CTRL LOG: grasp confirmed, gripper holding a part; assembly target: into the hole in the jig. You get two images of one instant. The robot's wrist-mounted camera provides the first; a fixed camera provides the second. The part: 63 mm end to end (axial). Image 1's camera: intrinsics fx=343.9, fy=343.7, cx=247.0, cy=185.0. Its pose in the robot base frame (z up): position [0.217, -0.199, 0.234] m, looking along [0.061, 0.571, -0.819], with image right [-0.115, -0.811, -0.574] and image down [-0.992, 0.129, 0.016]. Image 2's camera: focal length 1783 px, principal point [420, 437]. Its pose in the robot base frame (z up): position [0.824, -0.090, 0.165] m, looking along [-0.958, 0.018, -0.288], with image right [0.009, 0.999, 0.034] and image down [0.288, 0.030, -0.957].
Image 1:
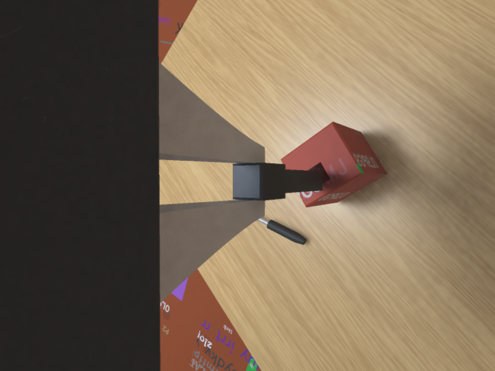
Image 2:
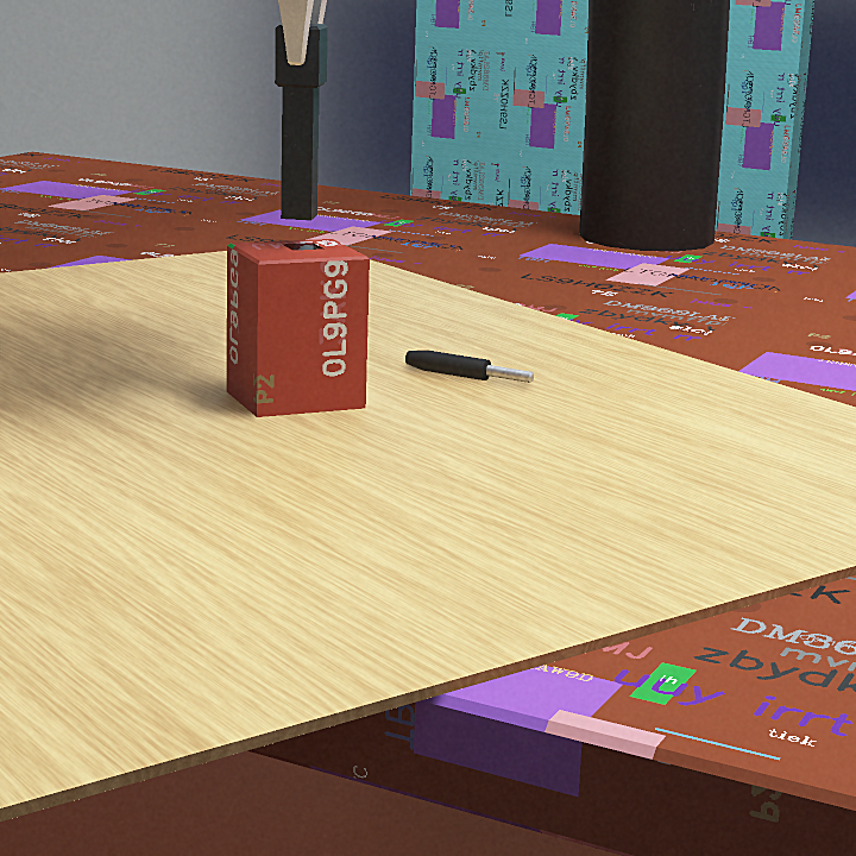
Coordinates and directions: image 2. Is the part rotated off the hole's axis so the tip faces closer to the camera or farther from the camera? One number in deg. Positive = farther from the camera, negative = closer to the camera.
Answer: 0

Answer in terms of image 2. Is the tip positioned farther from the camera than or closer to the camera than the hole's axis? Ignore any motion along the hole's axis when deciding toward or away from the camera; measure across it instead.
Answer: farther

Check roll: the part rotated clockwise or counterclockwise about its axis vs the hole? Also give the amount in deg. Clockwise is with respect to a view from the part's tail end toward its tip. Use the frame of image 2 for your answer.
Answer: clockwise, 31°
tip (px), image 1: [313, 180]
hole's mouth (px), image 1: [317, 175]
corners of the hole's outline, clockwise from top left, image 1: [304, 172], [320, 161], [330, 179], [314, 189]
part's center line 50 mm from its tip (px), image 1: [264, 181]
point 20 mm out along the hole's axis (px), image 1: [301, 175]
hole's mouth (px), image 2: [303, 246]
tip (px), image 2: [299, 217]
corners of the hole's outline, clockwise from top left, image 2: [281, 244], [313, 242], [324, 248], [292, 250]
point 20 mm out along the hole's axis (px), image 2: [303, 187]
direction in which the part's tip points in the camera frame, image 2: [-0.03, 0.96, 0.29]
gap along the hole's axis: 9.4 mm
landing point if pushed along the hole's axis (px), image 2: [298, 244]
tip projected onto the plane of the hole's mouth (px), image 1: [320, 180]

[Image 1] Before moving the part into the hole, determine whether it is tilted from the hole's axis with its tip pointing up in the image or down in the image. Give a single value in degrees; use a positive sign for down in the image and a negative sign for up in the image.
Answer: 0
